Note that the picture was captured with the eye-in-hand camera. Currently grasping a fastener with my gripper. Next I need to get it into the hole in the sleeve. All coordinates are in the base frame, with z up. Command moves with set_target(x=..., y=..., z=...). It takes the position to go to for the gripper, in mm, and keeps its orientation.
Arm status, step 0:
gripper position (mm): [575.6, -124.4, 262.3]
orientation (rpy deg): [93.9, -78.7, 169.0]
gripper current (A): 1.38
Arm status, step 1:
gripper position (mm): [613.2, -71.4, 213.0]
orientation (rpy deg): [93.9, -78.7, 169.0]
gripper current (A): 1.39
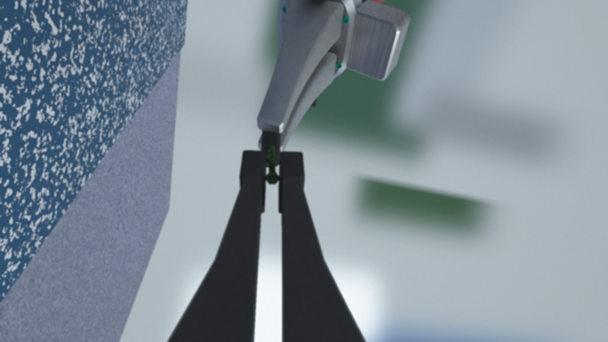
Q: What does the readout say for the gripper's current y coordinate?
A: -71.4 mm
